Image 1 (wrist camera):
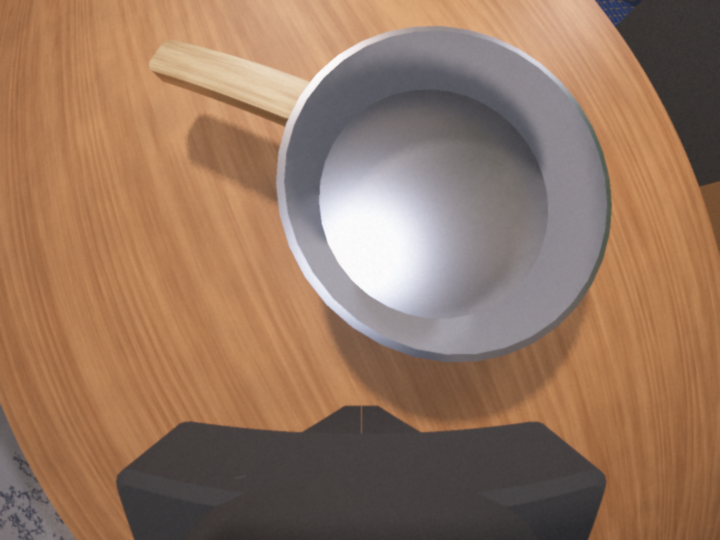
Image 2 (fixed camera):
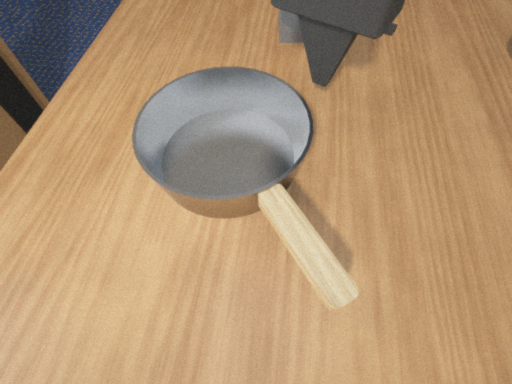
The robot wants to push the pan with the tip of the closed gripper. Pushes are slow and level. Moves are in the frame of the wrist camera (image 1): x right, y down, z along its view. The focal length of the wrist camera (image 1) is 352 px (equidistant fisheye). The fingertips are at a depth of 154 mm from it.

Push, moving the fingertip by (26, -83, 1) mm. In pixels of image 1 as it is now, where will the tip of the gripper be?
(419, 233)

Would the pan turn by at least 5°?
No

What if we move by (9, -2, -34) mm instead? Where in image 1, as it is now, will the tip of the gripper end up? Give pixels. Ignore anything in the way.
(385, 443)

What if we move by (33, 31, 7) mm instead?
(425, 459)

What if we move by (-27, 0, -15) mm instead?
(298, 426)

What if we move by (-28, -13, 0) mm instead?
(300, 386)
